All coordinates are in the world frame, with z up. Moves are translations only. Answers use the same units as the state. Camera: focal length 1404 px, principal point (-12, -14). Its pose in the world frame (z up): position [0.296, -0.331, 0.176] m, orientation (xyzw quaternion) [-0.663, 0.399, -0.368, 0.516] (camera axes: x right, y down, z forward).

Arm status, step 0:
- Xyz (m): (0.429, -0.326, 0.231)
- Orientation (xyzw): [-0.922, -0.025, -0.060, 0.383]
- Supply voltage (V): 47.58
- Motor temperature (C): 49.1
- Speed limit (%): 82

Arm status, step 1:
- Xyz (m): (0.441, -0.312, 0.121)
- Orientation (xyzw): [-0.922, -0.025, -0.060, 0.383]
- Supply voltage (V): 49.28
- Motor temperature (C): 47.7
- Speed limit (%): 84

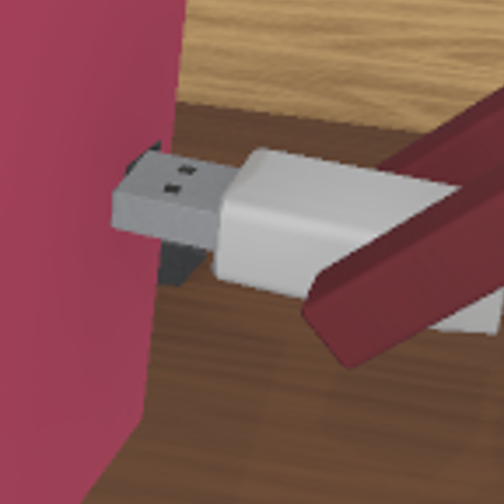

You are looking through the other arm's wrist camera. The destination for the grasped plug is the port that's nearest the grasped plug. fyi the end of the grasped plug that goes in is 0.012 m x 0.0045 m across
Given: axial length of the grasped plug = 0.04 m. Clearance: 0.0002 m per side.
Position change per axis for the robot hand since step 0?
(0.012, 0.014, -0.110)
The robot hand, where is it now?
(0.441, -0.312, 0.121)
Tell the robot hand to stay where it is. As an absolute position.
(0.441, -0.312, 0.121)
